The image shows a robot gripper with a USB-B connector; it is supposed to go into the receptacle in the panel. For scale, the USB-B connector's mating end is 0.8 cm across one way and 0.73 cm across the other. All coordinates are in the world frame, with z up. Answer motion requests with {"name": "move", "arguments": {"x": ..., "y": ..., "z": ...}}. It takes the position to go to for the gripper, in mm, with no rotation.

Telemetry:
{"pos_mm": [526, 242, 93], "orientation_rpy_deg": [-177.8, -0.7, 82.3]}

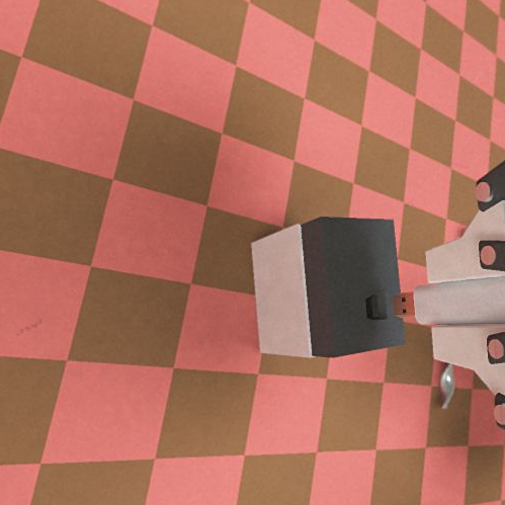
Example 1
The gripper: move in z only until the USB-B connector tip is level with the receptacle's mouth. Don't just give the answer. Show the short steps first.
Now at [526, 242, 93]
Move by [0, 0, -10]
x: 526 + 0 = 526
y: 242 + 0 = 242
z: 93 - 10 = 83
Answer: {"name": "move", "arguments": {"x": 526, "y": 242, "z": 83}}
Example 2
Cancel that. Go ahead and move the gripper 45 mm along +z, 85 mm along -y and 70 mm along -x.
{"name": "move", "arguments": {"x": 456, "y": 157, "z": 138}}
